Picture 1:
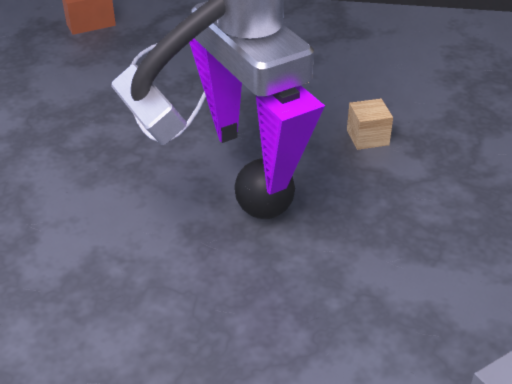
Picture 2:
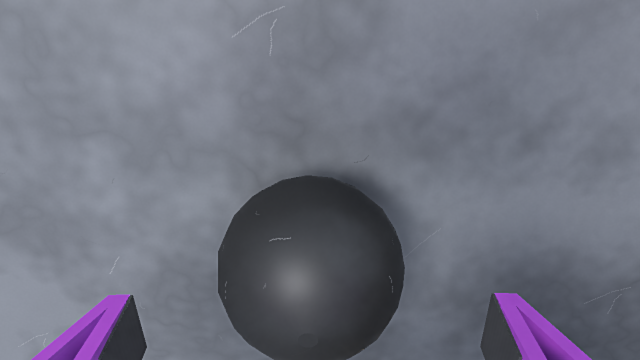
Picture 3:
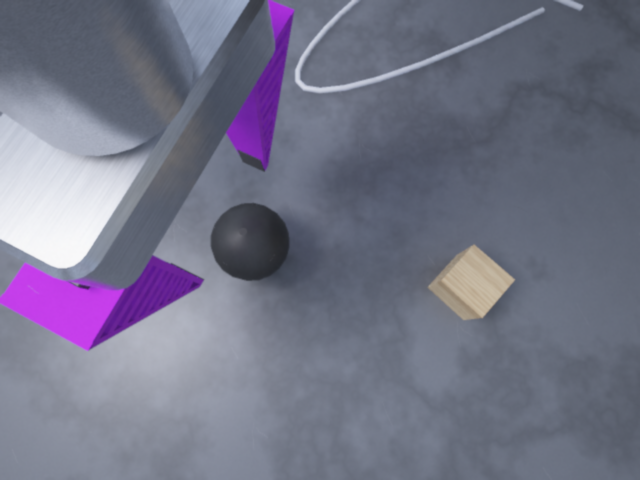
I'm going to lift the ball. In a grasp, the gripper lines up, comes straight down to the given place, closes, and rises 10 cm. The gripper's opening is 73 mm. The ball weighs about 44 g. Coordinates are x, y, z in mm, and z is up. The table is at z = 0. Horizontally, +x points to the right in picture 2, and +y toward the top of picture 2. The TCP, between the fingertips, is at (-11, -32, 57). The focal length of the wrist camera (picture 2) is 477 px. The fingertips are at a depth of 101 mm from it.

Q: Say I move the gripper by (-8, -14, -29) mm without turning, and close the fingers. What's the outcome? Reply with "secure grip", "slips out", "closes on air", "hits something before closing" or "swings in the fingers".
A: secure grip

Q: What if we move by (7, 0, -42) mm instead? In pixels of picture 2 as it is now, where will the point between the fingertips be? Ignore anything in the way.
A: (340, 211)

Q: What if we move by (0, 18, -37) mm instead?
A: (314, 165)
